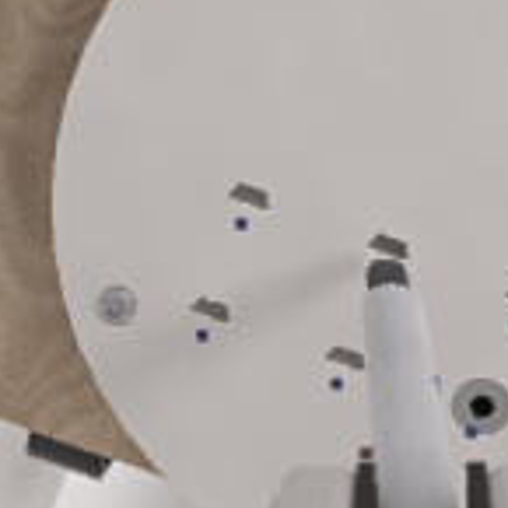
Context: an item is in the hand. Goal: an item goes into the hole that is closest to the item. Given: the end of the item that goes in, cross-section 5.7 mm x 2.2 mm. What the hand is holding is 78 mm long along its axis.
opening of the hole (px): [389, 246]
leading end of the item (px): [387, 266]
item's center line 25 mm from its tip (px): [397, 343]
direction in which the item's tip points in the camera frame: [0.01, -0.32, 0.95]
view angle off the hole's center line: 18.5°
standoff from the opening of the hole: 8.5 mm
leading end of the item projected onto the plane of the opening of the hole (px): [390, 246]

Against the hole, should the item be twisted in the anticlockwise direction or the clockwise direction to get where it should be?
clockwise

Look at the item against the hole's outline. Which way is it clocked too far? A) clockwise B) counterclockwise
B

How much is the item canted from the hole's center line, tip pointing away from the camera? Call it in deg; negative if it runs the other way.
-1.1

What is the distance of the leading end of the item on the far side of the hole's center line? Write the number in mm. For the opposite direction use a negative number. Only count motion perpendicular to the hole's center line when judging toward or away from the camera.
0.0

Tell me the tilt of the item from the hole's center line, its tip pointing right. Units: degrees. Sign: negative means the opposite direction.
-5.4

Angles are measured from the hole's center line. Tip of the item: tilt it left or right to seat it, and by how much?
Right by 5.4°
